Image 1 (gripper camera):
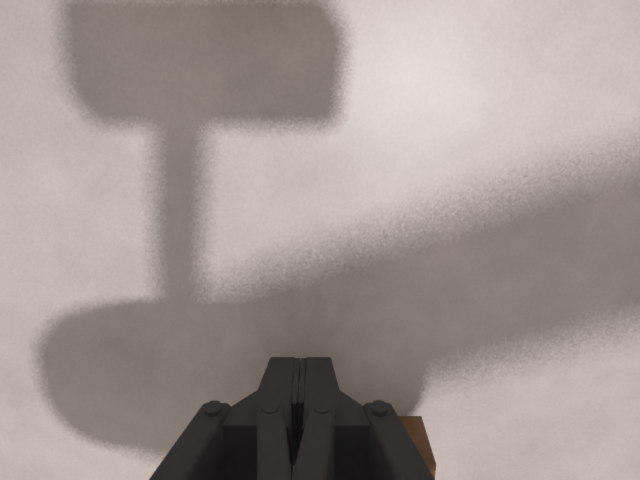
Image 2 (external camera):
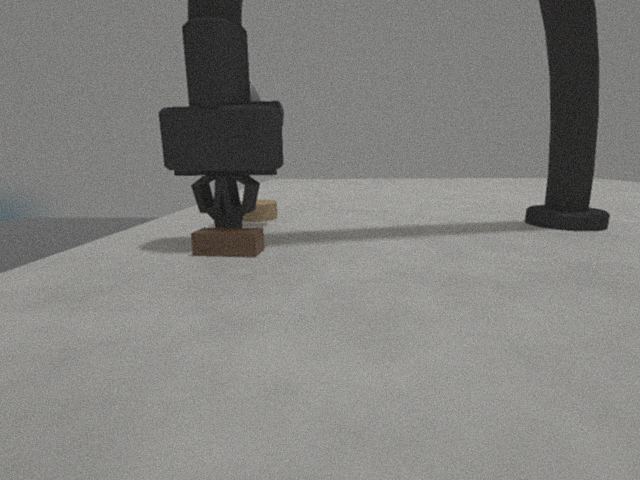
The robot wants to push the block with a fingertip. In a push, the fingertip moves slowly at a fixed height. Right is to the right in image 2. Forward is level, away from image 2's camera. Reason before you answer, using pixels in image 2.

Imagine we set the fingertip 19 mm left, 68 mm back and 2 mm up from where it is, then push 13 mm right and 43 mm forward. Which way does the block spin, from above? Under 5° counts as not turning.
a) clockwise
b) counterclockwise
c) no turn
Center of mass: (228, 241)
Path: (189, 247) to (217, 236)
Looking along the push, its line passes 18 mm left of the center of mass.
Pushing on the left turns it clockwise.
Answer: a
